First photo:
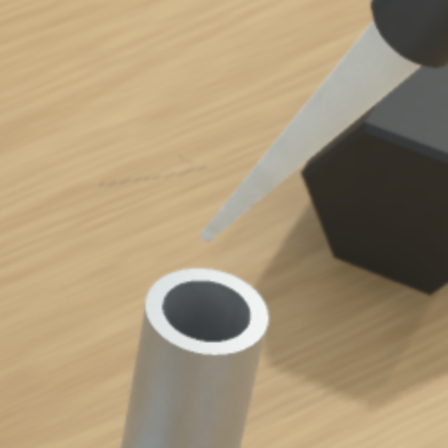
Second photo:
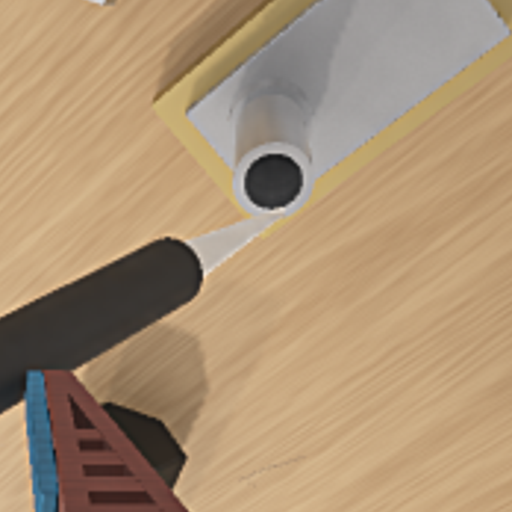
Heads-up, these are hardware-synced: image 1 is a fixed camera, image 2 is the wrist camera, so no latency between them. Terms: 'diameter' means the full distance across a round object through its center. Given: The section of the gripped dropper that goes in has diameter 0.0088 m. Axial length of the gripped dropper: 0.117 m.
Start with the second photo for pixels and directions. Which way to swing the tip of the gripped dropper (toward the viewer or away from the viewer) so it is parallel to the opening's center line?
Toward
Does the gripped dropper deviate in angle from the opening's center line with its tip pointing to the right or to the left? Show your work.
Tip at (282, 211)
50 mm back along its center line: (164, 275)
If it were straight, that would be at (288, 299)
The difference has a component of 123.2 px to the left
At about 5.77 px/mm, that's 123.2 / 5.77 = 21.4 mm
Its back end leans asin(21.4 / 50) = 25° that way, so its tip points to the right
Answer: Right
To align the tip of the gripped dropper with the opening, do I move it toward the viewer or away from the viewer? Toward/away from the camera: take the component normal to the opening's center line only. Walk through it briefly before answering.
The second photo: tip at (282, 211), opening at (273, 181)
The first photo: tip at (205, 236), opening at (206, 310)
Let g be the gap along the axis, d the offset away from the second photo's camera, and s the offset to the right in the second photo
s ≈ 1.5 mm
In the second photo it looks 6.4 mm out along the axis: 0.28 g + 0.96 d - 0.01 s = 6.4
In the first photo it looks 10.1 mm out along the axis: 0.73 g + 0.67 d - 0.13 s = 10.1
Solving: g = 10.9 mm, d = 3.5 mm
Answer: Toward
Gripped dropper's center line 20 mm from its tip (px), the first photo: (288, 153)
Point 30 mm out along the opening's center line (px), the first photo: (237, 150)
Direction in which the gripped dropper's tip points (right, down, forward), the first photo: [-0.49, 0.59, 0.64]
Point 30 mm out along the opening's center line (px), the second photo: (275, 225)
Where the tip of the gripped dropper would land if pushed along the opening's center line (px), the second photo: (281, 195)
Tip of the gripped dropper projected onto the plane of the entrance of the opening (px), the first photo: (195, 293)
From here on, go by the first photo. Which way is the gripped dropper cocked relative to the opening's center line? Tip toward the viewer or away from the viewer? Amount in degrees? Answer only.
Away, 1°
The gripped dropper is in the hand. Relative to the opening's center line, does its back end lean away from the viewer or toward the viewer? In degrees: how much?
Toward, 1°
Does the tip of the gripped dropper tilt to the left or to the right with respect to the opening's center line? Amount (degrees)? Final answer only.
Left, 26°
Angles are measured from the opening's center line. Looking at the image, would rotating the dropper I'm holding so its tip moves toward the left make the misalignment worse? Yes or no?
Yes
